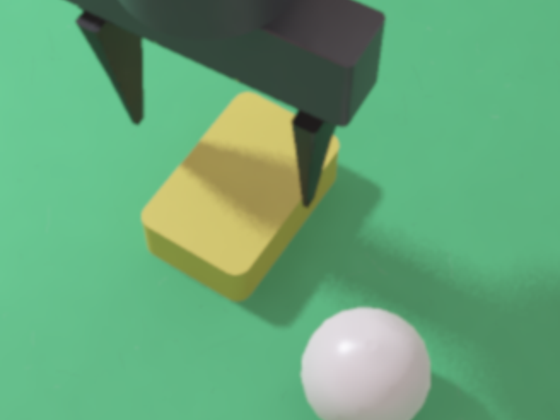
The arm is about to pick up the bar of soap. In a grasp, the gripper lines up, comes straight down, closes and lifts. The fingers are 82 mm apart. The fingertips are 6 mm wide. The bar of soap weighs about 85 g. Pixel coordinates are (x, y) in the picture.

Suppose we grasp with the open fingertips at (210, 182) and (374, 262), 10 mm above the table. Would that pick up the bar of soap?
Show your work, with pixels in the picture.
Way in: a finger hits the bar of soap at (208, 158).
Answer: No.
